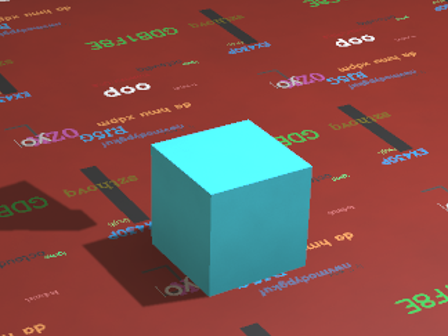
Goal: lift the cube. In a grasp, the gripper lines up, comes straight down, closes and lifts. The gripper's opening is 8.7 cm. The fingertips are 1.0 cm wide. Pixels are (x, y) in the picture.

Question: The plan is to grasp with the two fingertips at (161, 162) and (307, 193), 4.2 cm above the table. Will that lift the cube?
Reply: No.
